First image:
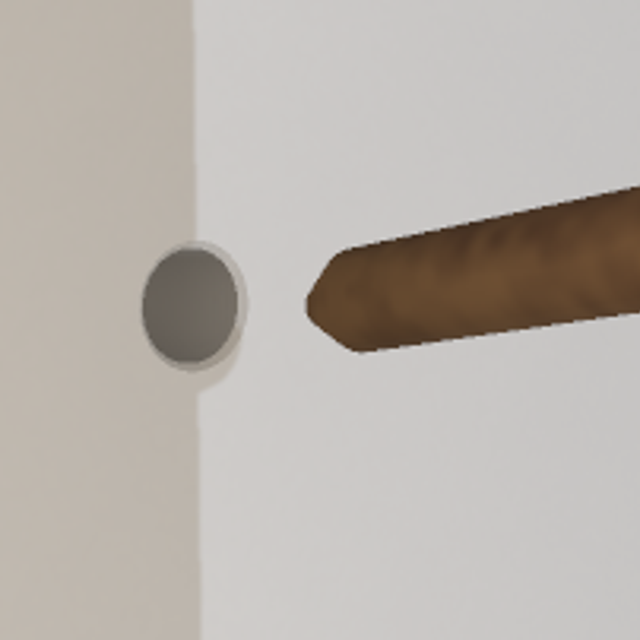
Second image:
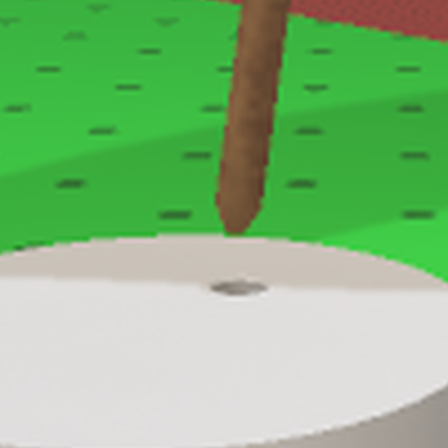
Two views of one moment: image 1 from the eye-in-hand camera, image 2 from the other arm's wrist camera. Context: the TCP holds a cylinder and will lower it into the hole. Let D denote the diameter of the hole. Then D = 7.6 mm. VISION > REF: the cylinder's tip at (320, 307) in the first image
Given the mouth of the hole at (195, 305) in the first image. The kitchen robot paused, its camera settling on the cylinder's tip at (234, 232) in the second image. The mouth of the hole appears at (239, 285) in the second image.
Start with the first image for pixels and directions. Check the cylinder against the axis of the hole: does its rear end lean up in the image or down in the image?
Up

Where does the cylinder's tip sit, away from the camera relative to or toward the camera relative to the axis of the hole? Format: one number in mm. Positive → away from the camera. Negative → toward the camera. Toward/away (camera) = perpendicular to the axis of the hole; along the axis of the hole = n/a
3.4

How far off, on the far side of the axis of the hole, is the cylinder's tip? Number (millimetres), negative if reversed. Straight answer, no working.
3.4
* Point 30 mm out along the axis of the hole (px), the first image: (522, 326)
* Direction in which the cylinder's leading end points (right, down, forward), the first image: [-0.66, 0.19, 0.72]
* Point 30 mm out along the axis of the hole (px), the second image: (236, 76)
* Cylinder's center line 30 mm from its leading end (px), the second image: (263, 20)
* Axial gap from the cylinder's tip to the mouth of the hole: 8.8 mm
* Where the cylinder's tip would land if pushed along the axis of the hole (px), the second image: (235, 293)
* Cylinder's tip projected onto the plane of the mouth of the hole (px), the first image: (238, 302)
